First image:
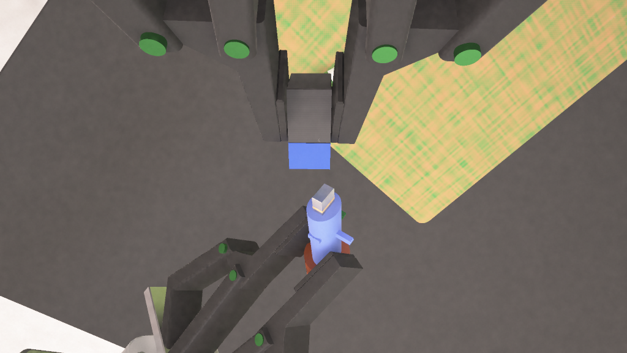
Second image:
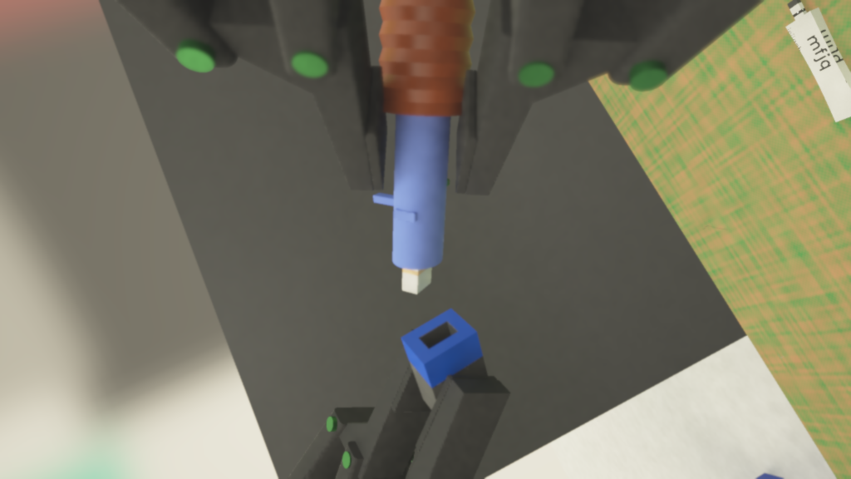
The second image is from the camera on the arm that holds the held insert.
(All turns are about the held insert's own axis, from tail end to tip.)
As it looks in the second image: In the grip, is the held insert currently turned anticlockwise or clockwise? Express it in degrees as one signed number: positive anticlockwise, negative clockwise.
-27

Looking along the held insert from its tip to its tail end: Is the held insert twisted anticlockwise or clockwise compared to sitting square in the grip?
Anticlockwise

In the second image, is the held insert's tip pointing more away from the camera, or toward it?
Away
